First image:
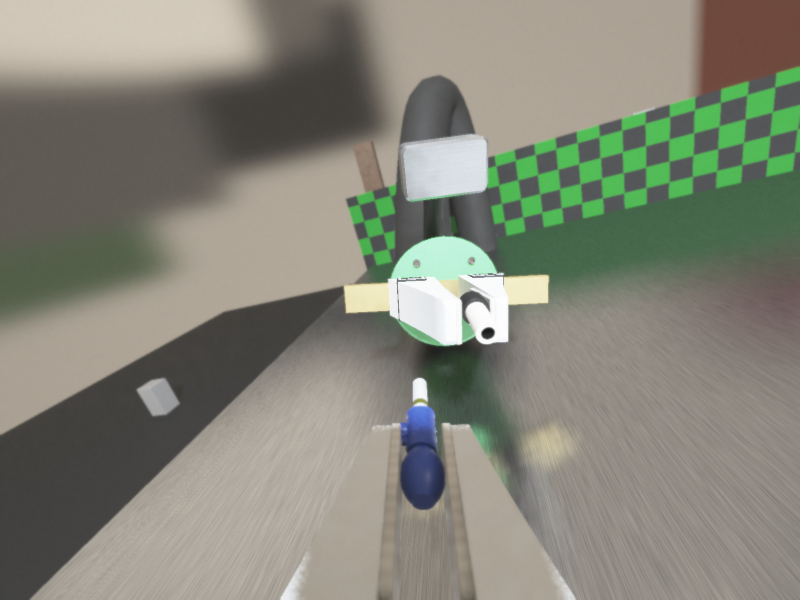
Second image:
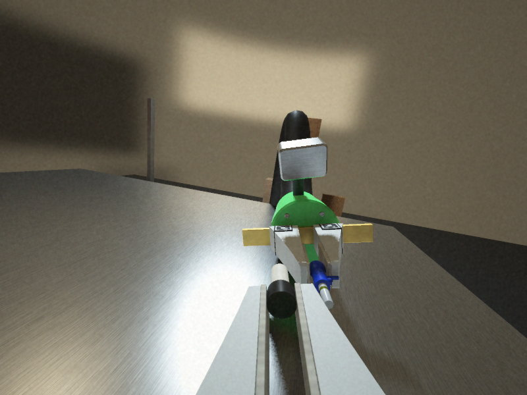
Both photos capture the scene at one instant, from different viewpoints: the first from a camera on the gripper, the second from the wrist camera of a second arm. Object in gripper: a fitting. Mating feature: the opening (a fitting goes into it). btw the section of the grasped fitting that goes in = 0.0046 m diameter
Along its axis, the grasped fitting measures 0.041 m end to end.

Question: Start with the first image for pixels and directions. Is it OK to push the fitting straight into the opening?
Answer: No. Swing the fitting's back end 3 degrees right, pivoting on its tip. Shift the fitting 26 mm right and 12 mm to the near side. Then guide it straight in.

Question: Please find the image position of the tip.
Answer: [419, 383]

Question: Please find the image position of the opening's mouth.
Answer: [488, 333]

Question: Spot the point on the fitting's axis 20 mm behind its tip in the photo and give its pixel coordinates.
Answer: [421, 428]

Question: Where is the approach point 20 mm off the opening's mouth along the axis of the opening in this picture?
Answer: [509, 370]

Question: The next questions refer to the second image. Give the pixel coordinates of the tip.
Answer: [328, 304]

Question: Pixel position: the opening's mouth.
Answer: [279, 271]

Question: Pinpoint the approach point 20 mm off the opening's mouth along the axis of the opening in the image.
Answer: [278, 253]

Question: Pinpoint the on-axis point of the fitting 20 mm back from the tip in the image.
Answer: [321, 281]

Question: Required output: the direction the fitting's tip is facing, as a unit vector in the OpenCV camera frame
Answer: [-0.10, 0.14, -0.99]

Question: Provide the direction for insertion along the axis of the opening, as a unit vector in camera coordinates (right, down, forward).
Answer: [-0.05, 0.14, -0.99]

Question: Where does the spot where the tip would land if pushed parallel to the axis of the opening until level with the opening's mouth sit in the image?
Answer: [328, 305]

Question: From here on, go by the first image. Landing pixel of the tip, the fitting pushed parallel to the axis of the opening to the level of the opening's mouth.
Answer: [419, 383]
